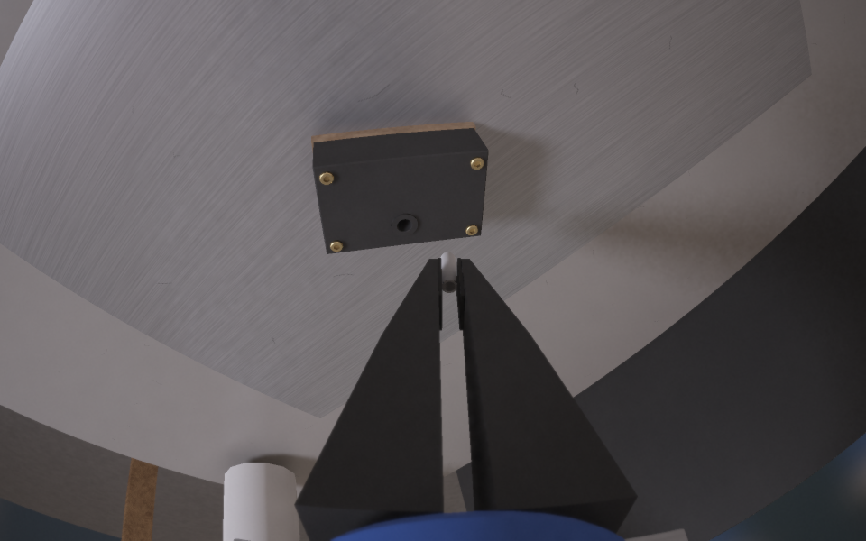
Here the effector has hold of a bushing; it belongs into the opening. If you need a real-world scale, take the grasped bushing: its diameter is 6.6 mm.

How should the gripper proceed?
Tilt the bushing's back end 8° to the right and 15° further from the camera, pivoting on its leading end. Shift the bushing 14.5 mm to the left and 10.1 mm nearer to the camera. Then slide it straight in.
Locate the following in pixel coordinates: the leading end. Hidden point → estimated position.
x=447, y=258
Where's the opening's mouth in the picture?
x=404, y=225
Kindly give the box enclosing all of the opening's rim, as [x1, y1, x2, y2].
[397, 219, 412, 231]
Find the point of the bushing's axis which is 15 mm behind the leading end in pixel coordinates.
x=448, y=274
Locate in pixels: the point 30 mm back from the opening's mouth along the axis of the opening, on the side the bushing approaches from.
x=415, y=267
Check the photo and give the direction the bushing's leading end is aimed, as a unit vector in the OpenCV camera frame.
[0.00, -0.49, 0.87]
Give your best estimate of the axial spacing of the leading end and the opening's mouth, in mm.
19.8
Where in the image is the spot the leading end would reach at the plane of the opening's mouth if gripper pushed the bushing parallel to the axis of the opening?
x=438, y=232
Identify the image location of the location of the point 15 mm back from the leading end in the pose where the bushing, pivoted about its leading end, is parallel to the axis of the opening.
x=455, y=280
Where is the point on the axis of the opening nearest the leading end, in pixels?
x=411, y=251
